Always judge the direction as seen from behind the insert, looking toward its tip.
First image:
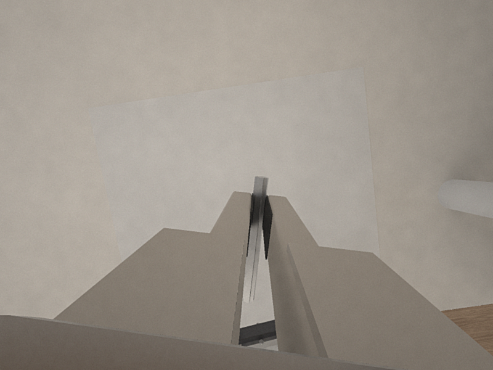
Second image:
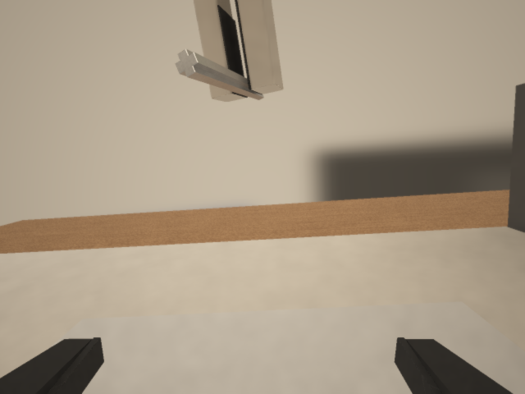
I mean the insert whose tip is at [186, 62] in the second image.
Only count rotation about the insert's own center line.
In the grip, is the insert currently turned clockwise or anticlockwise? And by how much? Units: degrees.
13.5 degrees clockwise
